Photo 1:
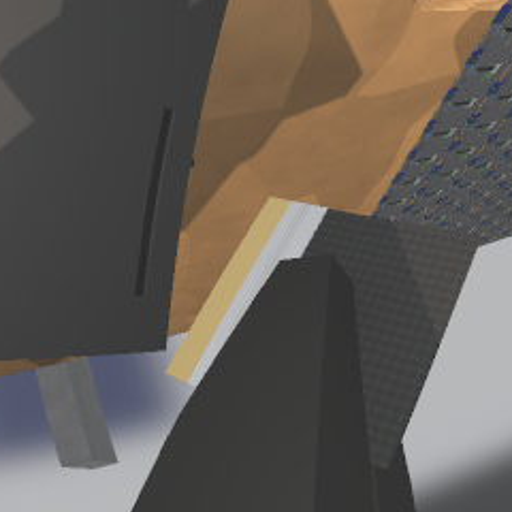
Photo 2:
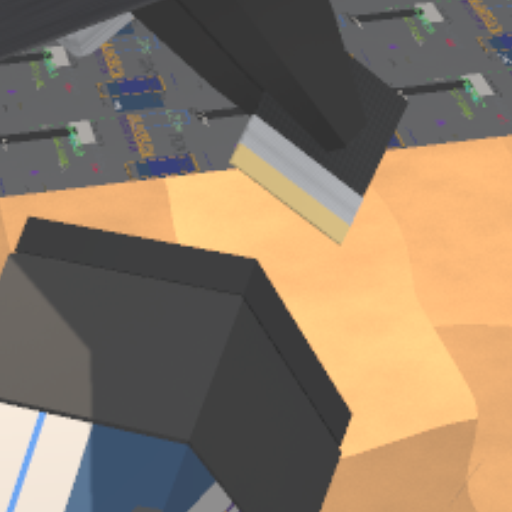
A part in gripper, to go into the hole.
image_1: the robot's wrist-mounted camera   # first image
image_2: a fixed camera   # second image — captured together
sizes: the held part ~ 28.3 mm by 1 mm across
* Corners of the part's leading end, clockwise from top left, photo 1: [269, 197], [272, 202], [170, 374], [166, 371]
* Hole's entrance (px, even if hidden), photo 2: [263, 313]
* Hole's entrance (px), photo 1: [152, 203]
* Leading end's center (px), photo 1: [220, 281]

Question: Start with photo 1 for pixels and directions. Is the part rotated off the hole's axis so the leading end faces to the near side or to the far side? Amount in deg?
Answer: Near side, 5°

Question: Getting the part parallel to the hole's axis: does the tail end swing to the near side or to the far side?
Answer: Near side
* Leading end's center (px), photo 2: [286, 204]
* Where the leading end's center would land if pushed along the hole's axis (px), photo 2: [251, 294]
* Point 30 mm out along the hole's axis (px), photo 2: [317, 171]

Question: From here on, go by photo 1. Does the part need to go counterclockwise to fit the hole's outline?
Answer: Yes

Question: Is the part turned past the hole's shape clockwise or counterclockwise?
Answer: clockwise
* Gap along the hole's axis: 19 mm
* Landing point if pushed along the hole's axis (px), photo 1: [145, 252]

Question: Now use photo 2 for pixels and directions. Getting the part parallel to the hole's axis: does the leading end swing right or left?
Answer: Right
